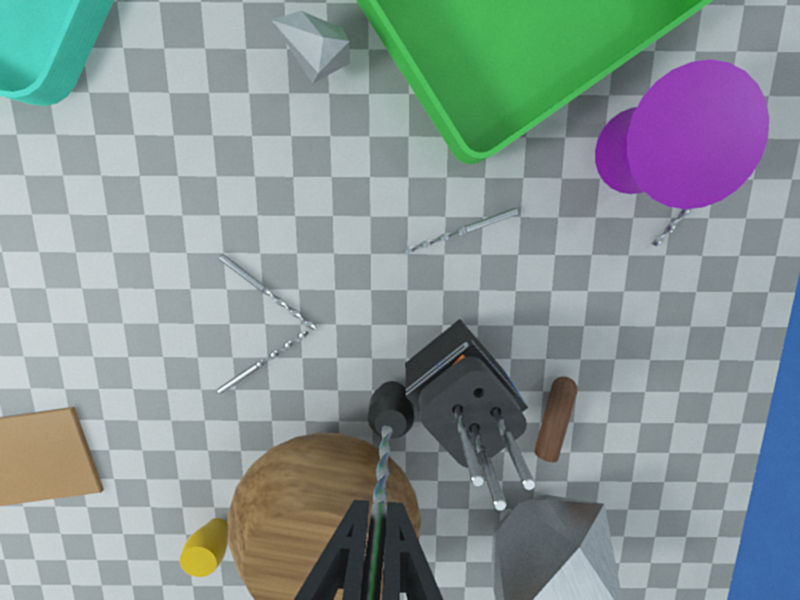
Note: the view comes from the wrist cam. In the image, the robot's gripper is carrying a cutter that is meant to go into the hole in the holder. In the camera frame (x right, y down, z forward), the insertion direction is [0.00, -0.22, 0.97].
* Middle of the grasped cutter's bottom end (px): [388, 428]
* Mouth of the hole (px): [479, 393]
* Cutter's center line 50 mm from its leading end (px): [374, 552]
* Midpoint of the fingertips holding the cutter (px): [377, 514]
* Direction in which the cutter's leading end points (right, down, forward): [0.03, -0.26, 0.96]
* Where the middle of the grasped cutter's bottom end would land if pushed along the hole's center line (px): [390, 380]
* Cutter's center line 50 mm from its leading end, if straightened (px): [381, 545]
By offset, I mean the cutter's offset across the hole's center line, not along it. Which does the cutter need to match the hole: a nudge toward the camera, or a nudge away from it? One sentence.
It needs a nudge away from the camera.
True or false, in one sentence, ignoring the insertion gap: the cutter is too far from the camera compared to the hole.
False, it is not too far from the camera.
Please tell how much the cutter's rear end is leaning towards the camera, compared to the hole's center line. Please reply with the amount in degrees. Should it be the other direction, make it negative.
-2
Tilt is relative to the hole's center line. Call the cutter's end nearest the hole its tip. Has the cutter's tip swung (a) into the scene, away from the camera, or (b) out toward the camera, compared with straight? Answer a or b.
b
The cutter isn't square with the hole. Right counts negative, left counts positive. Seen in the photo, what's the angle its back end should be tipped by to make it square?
-2°
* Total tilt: 3 degrees
